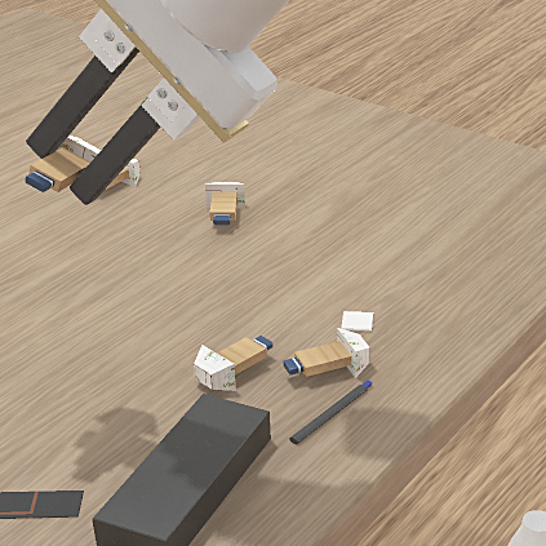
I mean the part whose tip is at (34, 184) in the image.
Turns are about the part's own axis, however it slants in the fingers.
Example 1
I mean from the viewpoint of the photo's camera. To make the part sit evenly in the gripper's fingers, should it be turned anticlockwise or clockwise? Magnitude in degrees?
clockwise, 22 degrees

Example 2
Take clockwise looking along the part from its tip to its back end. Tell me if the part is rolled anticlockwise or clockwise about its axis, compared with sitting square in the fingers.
anticlockwise
